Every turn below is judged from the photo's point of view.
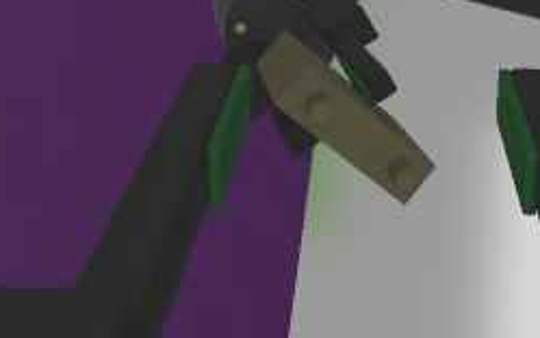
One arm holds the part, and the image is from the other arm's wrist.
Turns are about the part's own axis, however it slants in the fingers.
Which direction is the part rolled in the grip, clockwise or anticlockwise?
Anticlockwise
